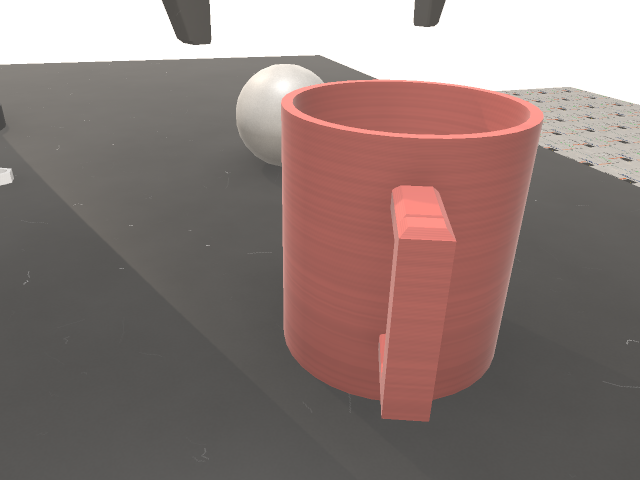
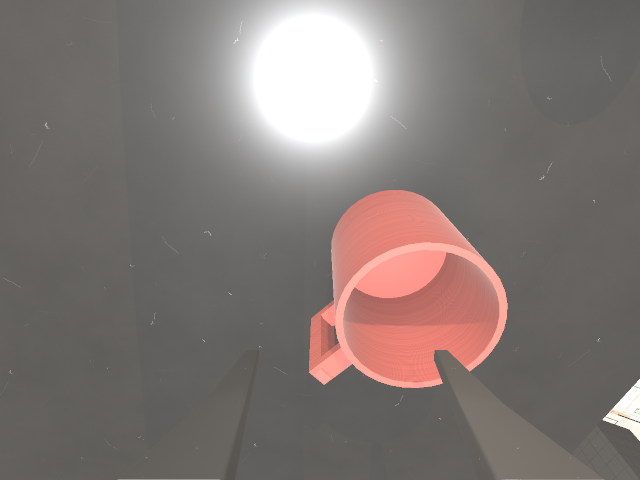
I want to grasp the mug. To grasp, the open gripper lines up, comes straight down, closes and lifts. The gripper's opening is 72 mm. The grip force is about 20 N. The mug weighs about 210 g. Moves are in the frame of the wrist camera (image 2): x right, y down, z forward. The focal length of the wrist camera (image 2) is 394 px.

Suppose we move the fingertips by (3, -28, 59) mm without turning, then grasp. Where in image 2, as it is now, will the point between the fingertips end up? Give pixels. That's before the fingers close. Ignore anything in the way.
(344, 274)

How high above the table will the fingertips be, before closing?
43 mm

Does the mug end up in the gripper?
Yes.
